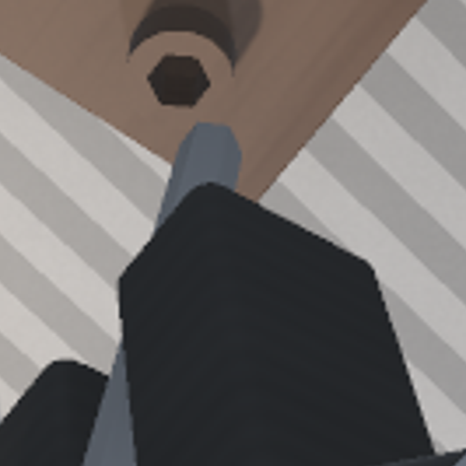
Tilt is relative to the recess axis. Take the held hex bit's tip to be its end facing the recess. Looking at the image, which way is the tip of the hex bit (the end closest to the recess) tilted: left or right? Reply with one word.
right

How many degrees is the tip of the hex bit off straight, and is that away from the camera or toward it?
6°, away from the camera

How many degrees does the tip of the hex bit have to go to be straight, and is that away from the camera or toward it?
6°, toward the camera

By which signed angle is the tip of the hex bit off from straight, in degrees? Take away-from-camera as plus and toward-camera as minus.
+6°

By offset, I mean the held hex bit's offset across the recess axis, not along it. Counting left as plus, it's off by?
-3 mm
